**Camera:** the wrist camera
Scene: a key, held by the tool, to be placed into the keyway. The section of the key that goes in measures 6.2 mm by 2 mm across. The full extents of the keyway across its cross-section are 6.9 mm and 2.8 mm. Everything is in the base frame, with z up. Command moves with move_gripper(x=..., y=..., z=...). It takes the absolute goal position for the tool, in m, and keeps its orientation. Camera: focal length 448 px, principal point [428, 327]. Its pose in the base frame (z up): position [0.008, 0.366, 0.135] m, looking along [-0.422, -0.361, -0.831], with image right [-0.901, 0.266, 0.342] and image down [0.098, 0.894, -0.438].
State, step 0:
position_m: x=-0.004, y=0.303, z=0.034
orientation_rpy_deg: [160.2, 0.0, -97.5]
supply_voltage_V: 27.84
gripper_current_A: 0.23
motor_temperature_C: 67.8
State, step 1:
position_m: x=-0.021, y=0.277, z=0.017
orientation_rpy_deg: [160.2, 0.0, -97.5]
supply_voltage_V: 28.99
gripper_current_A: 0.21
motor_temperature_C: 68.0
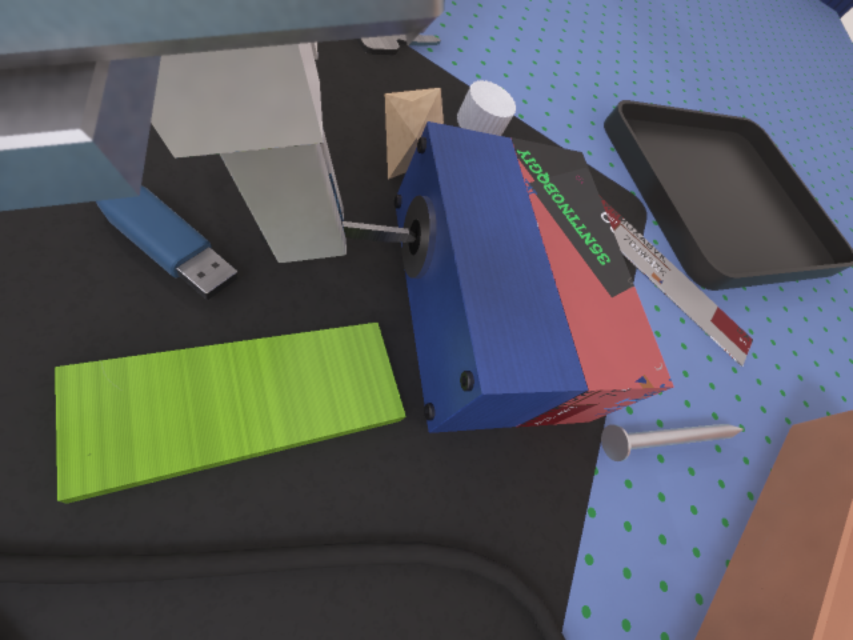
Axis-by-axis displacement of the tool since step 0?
x=-0.017, y=-0.026, z=-0.017
